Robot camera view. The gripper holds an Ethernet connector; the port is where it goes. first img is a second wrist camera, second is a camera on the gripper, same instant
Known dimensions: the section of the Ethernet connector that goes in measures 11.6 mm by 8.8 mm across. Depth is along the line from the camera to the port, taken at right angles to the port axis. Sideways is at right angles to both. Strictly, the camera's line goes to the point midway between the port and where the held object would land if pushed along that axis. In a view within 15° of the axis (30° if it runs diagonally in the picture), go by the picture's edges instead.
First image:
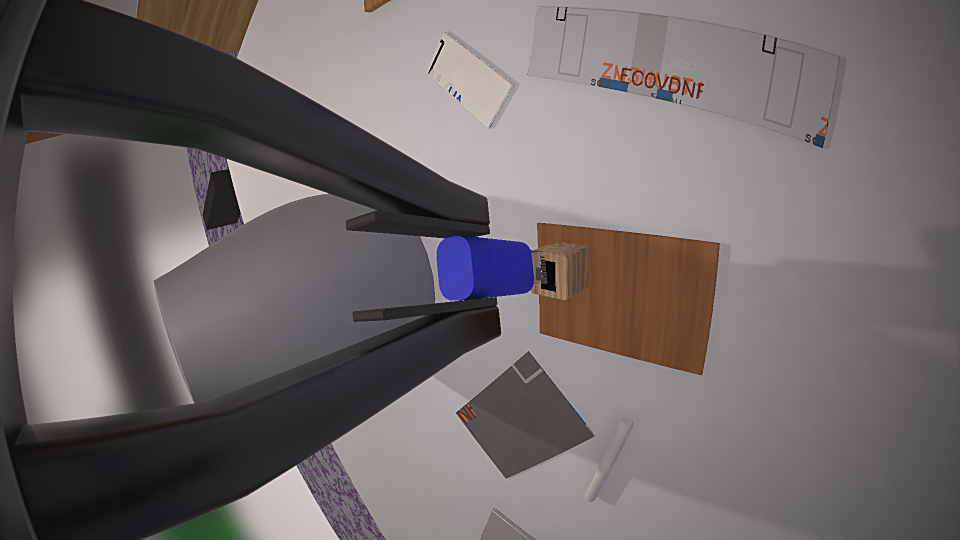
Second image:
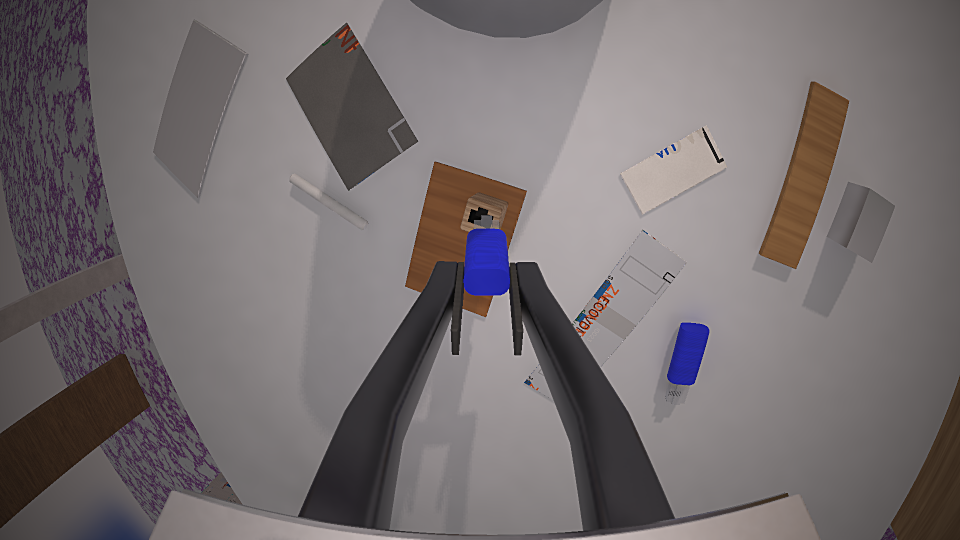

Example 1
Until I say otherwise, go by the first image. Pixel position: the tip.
x=537, y=268
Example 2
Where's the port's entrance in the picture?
x=548, y=275
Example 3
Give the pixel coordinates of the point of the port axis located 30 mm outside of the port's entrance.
x=498, y=300
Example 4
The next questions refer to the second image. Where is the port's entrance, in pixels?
x=480, y=219
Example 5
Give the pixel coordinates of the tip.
x=486, y=226
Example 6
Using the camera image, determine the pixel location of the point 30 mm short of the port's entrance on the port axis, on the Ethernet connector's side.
x=463, y=234
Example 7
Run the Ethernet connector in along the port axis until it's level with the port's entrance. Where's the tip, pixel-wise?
x=489, y=222
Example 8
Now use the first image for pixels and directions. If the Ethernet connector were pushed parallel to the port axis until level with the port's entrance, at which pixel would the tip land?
x=548, y=263
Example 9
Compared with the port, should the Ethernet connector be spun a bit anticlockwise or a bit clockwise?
clockwise
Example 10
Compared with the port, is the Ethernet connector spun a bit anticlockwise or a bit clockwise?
anticlockwise
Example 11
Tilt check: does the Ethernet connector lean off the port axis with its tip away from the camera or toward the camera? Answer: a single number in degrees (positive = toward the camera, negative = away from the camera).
-13.9
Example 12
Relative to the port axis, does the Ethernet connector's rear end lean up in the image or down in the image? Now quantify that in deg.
up, 10.3°
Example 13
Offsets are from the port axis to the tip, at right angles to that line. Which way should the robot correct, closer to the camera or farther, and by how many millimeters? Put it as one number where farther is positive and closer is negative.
+3 mm
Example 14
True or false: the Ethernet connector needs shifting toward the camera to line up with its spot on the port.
False
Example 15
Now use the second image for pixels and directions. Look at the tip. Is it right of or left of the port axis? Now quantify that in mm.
right, 5 mm
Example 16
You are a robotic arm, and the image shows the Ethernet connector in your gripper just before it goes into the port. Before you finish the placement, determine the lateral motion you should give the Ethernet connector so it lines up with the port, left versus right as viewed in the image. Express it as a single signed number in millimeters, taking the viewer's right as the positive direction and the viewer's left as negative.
-5 mm
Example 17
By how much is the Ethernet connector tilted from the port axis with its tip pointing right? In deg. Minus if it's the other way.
-13.2
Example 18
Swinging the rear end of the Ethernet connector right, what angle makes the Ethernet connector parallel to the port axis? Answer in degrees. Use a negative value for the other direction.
-13.2
